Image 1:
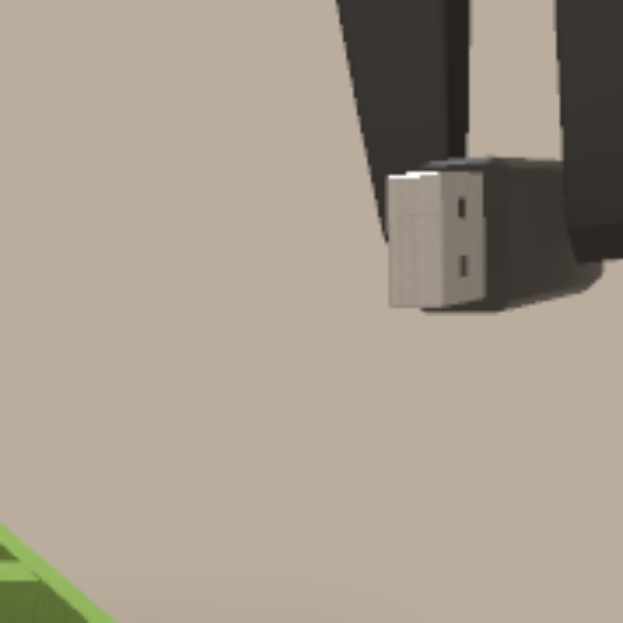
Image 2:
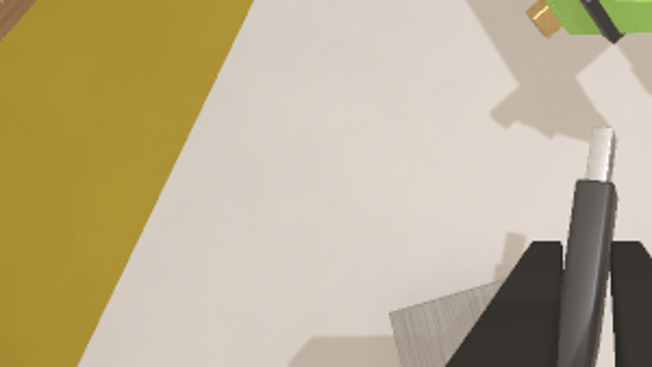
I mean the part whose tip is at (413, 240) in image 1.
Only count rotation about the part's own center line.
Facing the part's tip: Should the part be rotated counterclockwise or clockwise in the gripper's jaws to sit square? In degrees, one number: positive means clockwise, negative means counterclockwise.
-5
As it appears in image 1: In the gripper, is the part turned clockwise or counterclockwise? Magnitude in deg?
5 degrees clockwise
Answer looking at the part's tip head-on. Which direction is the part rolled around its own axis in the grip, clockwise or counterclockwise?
Clockwise
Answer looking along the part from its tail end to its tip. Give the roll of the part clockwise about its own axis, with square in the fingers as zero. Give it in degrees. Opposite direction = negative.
-5
